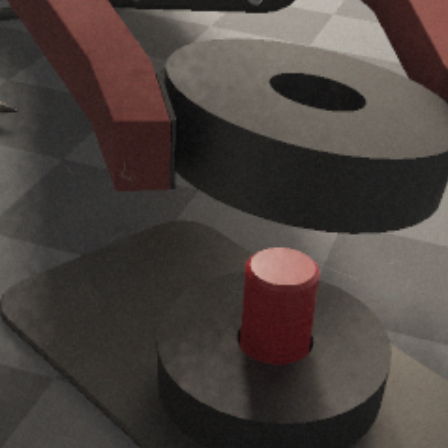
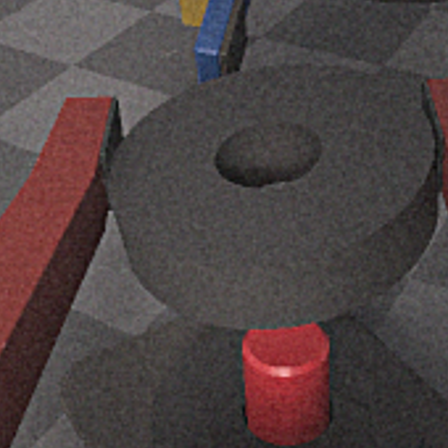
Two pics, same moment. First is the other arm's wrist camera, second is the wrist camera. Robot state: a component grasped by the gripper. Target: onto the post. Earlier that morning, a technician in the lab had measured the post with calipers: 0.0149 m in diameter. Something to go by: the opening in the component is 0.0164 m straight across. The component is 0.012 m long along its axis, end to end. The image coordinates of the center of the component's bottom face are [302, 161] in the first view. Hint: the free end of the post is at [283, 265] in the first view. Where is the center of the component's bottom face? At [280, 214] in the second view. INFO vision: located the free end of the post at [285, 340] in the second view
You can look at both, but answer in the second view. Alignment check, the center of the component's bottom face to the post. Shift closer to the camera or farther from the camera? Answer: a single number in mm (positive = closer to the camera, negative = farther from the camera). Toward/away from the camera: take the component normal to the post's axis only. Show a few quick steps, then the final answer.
The second view: leading end at [280, 214], post at [285, 340]
The first view: leading end at [302, 161], post at [283, 265]
Let g be the gap along the axis, d the offset away from the second view's camera, and s the offset to the right in the second view
s ≈ -0.2 mm
In the second view it looks 20.1 mm out along the axis: 0.7 g + 0.72 d = 20.1
In the first view it looks 18.3 mm out along the axis: 0.82 g - 0.54 d - 0.16 s = 18.3
Solving: g = 24.8 mm, d = 3.8 mm
Answer: 3.8

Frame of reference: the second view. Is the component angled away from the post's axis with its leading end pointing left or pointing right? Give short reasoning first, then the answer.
Leading end at [280, 214]
10 mm back along its center line: [270, 166]
If it were straight, that would be at [278, 163]
The difference has a component of 8.1 px left
At about 6.57 px/mm, that's 8.1 / 6.57 = 1.2 mm
Its top leans asin(1.2 / 10) = 7° that way, so its leading end points right
Answer: right

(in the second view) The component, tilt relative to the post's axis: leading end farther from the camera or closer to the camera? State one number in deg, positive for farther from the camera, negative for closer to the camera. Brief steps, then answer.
Leading end at [280, 214]
10 mm back along its center line: [270, 166]
If it were straight, that would be at [278, 163]
The difference has a component of 1.6 px closer to the camera
At about 3.76 px/mm, that's 1.6 / 3.76 = 0.4 mm
Its top leans asin(0.4 / 10) = 2° that way, so its leading end points farther from the camera
Answer: 2
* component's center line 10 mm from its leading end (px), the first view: [314, 106]
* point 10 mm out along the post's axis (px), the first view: [287, 222]
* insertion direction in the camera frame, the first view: [-0.09, 0.75, 0.65]
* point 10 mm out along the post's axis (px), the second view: [284, 299]
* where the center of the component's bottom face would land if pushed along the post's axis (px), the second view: [283, 325]
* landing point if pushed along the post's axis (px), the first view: [288, 277]
